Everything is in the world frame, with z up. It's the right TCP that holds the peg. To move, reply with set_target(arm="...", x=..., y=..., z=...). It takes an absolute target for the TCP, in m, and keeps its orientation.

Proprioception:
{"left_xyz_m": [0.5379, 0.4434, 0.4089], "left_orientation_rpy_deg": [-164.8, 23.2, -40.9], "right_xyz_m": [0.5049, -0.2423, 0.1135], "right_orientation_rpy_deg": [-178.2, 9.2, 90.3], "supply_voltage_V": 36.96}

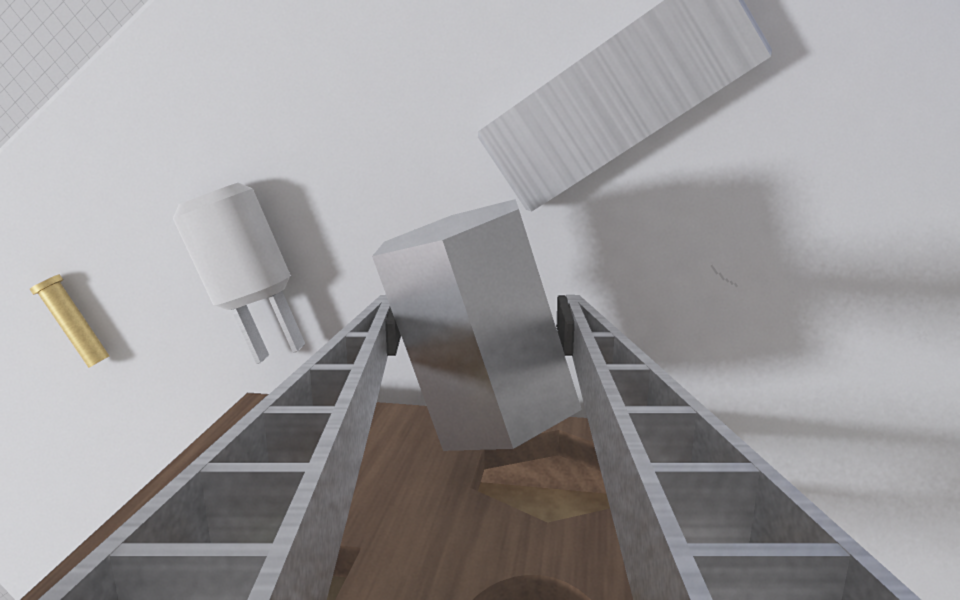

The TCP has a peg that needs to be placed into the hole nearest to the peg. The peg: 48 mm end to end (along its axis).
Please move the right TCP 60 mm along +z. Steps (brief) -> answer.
Now at [0.5049, -0.2423, 0.1135]
Move by [0.0000, 0.0000, 0.0600]
x: 0.5049 + 0.0000 = 0.5049
y: -0.2423 + 0.0000 = -0.2423
z: 0.1135 + 0.0600 = 0.1735
=> set_target(arm="right", x=0.5049, y=-0.2423, z=0.1735)
